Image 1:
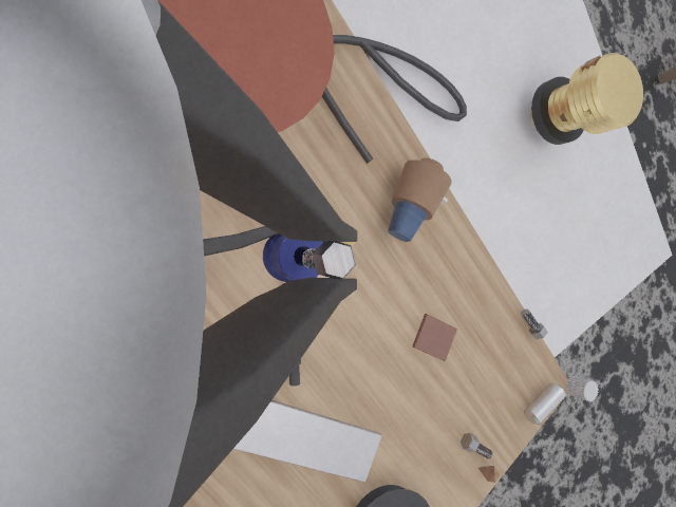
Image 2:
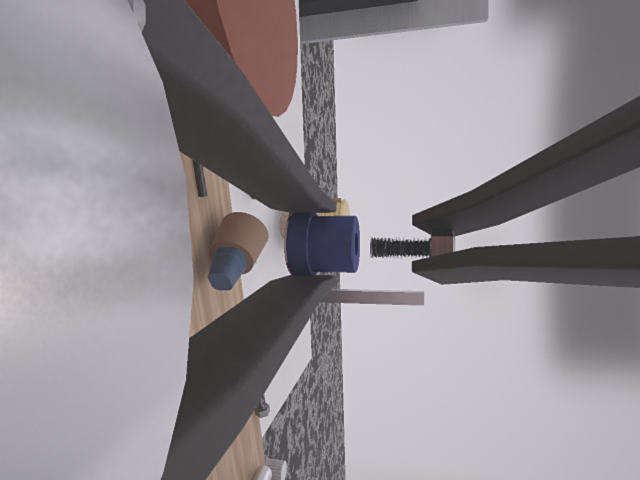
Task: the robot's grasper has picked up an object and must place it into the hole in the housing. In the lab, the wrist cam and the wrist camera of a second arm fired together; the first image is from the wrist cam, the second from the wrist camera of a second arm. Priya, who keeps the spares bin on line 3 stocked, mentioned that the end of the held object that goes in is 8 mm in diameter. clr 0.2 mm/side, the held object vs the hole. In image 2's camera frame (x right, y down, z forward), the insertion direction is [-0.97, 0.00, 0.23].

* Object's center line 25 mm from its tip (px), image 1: (334,259)
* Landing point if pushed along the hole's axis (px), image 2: (356,247)
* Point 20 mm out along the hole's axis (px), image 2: (412,244)
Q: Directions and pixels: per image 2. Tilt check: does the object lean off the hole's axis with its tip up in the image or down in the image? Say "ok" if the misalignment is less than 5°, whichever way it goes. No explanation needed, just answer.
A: ok
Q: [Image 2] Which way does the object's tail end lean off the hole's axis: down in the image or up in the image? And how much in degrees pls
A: Down, 1°
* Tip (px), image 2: (371,247)
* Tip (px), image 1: (310,258)
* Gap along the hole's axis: 5.3 mm
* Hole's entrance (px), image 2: (356,244)
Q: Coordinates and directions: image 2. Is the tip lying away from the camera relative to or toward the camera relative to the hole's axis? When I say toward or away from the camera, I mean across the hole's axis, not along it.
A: Away
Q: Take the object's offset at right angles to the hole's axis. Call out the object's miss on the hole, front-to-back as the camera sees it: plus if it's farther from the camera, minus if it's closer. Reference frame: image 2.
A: +1.0 mm
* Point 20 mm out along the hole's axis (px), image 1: (320,256)
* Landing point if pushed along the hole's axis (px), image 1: (306,258)
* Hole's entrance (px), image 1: (303,256)
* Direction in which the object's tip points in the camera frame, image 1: [-0.39, -0.01, 0.92]
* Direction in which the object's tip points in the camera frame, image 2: [-0.97, -0.01, 0.22]
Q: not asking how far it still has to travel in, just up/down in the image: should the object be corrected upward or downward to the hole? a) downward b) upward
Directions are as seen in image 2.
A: b
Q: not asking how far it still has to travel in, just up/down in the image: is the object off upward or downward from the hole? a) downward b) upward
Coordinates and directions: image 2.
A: a
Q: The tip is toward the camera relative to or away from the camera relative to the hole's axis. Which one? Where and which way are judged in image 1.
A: Away
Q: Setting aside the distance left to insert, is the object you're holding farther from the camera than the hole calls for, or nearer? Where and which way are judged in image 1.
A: Farther
